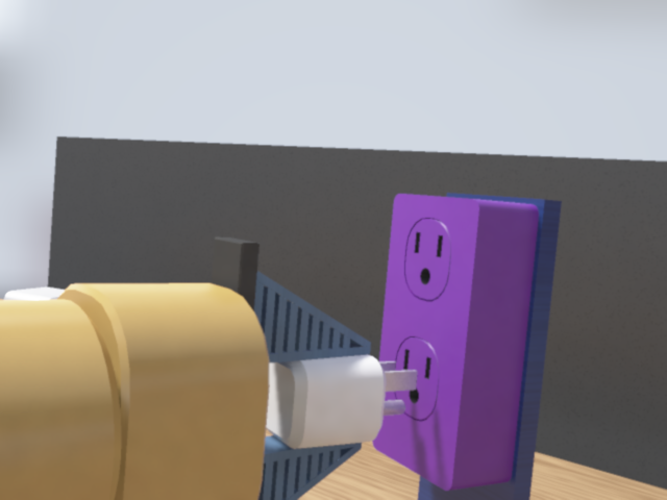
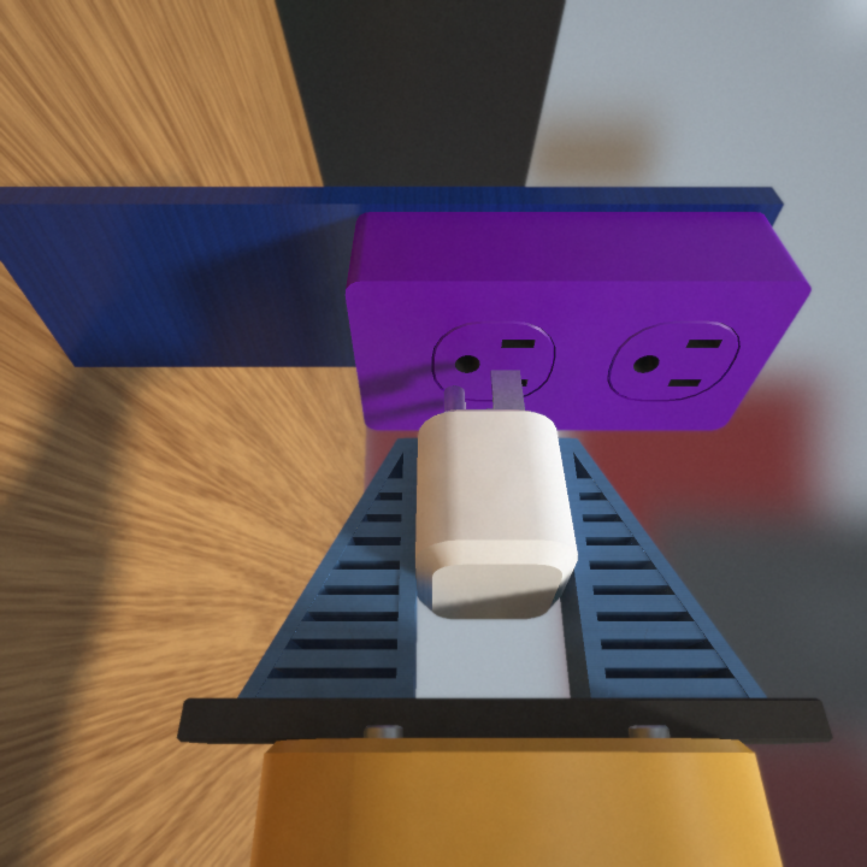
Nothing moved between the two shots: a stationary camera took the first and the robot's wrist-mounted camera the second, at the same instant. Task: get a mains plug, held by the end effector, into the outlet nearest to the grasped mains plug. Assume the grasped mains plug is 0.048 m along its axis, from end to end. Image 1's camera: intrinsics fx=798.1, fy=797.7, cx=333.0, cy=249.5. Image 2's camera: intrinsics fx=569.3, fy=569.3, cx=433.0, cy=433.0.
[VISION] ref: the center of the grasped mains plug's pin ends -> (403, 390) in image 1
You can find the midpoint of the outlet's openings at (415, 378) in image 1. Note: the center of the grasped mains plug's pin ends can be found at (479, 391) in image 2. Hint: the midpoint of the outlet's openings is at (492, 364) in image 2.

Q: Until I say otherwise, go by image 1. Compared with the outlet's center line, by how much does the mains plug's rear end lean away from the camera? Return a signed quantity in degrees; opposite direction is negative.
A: 0
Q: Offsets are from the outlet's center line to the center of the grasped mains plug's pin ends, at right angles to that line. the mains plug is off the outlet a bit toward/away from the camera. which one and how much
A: toward, 1.4 mm
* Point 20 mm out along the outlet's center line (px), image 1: (366, 380)
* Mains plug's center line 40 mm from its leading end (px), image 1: (299, 396)
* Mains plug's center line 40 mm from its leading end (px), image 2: (490, 551)
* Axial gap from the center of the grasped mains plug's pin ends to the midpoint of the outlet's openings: 6.2 mm
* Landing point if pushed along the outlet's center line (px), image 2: (478, 371)
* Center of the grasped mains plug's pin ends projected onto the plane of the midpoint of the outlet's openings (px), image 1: (418, 389)
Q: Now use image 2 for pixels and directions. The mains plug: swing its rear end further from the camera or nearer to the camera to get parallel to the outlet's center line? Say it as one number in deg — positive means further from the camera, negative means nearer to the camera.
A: 0
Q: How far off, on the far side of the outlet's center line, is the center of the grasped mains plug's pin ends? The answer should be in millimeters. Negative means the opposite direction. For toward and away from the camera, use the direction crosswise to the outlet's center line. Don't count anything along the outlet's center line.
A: 1.9
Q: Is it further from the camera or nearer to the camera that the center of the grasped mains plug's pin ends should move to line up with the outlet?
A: Nearer
